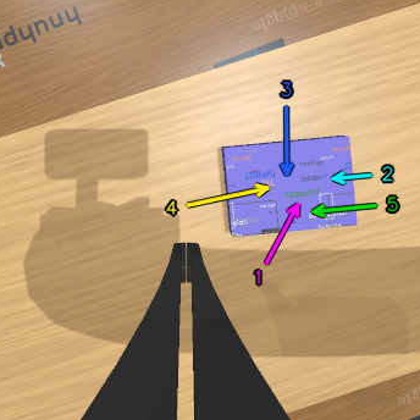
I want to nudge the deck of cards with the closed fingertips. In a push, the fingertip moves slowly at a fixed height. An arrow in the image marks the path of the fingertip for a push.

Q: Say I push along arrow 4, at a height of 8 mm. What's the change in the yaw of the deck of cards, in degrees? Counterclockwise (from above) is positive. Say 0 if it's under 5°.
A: 0
